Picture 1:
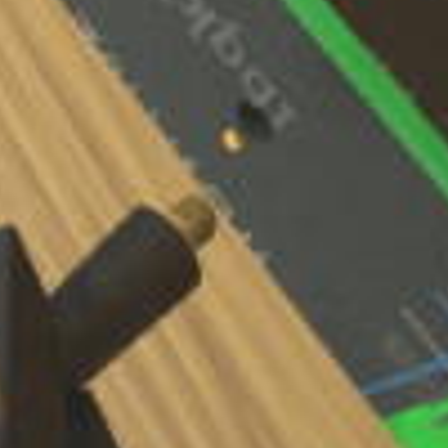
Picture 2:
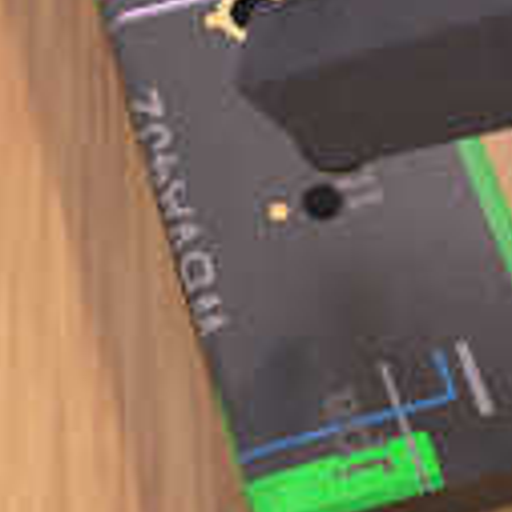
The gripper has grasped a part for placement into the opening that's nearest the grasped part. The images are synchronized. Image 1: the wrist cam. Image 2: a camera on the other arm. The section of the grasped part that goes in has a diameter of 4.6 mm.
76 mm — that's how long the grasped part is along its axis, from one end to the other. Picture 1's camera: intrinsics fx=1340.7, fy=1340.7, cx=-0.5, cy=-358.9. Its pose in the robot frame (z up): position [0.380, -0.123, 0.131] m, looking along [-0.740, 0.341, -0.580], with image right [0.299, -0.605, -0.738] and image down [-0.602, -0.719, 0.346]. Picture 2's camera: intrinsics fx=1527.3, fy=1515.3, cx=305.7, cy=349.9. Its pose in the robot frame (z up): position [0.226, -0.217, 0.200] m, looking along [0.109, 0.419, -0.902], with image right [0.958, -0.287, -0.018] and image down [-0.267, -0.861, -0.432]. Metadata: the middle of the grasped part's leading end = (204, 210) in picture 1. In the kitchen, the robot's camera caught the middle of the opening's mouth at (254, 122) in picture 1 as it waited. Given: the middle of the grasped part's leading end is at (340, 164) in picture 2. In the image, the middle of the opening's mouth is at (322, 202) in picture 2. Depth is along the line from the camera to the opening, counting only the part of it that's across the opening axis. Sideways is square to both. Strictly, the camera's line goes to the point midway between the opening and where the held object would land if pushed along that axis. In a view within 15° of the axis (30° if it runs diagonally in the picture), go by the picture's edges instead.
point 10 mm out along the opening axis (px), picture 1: (192, 177)
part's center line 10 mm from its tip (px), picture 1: (135, 275)
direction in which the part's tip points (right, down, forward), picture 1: [0.74, -0.38, 0.55]
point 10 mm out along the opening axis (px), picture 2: (321, 155)
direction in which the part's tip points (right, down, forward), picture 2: [0.05, 0.41, 0.91]
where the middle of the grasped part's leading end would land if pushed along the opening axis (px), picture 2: (340, 220)
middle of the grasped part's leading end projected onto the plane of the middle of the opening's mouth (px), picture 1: (278, 142)
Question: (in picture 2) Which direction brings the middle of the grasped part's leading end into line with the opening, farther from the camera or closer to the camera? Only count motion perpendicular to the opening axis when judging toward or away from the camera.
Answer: farther
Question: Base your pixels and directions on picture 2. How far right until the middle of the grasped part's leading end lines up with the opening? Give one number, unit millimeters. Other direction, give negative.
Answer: -2.1
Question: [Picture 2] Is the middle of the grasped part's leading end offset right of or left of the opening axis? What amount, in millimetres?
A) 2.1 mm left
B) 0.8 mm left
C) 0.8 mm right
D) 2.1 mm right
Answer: D
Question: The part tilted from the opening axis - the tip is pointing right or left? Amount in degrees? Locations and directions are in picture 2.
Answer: Can't tell exactly from this view: somewhere between 12° left and 17° right. I'd look again from closer, or from another side.
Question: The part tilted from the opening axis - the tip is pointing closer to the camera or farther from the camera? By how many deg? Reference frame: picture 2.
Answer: Hard to tell from this view: somewhere between 23° closer and 6° farther. I'd look again from closer, or from another side.
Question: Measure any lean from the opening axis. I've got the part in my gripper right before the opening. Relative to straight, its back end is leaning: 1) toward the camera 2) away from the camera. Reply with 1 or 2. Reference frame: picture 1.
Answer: 2
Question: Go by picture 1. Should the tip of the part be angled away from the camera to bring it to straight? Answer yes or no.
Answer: yes
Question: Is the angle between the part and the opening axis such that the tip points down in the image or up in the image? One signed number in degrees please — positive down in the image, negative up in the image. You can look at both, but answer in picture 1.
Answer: -1
